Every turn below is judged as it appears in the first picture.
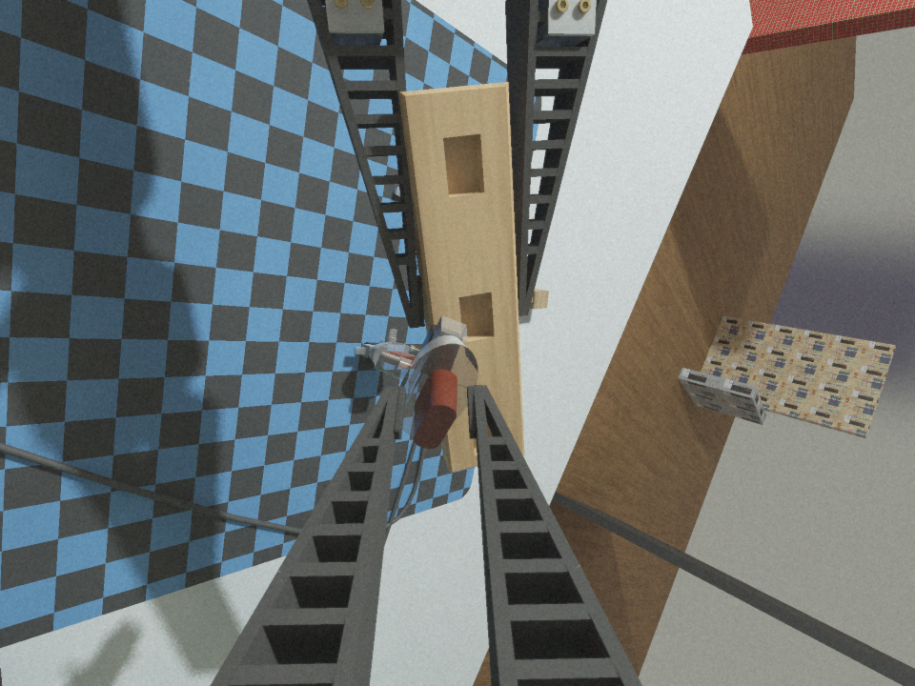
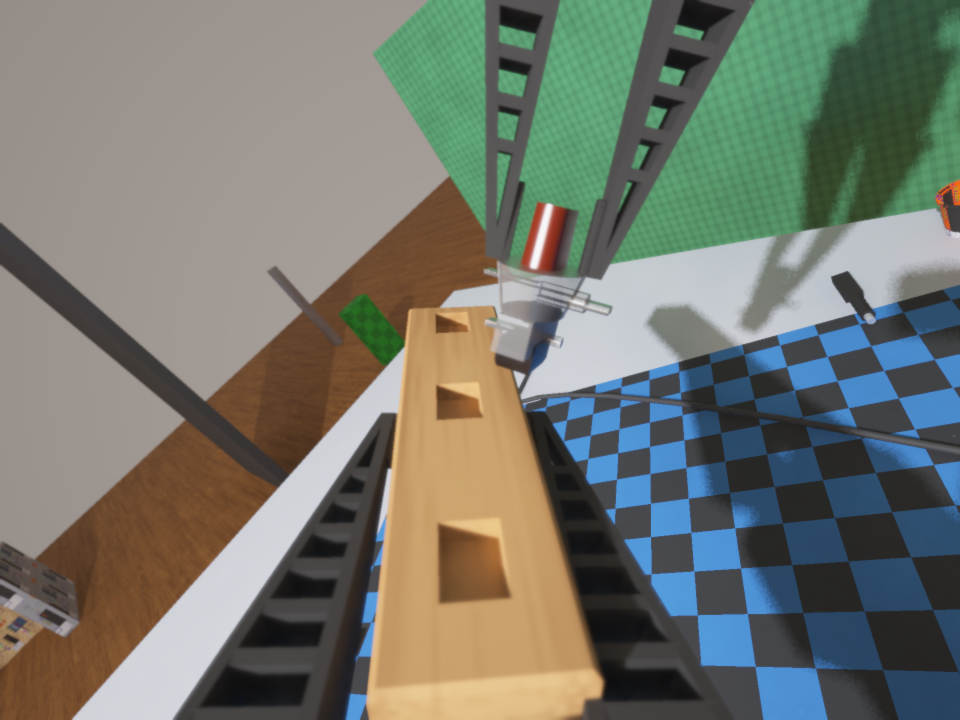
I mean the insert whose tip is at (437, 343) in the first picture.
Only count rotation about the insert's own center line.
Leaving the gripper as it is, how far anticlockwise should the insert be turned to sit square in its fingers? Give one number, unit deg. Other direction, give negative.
25

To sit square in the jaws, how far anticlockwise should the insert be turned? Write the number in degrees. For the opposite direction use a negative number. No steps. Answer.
25
